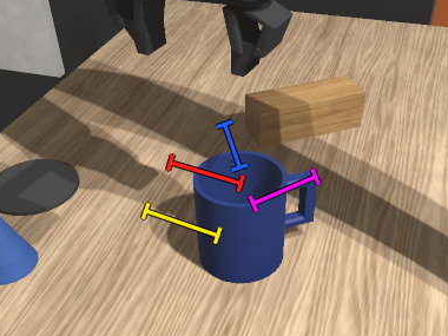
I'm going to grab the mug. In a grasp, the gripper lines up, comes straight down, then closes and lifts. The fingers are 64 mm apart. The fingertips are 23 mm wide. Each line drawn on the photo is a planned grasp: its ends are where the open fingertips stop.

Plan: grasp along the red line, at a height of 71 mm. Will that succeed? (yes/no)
yes
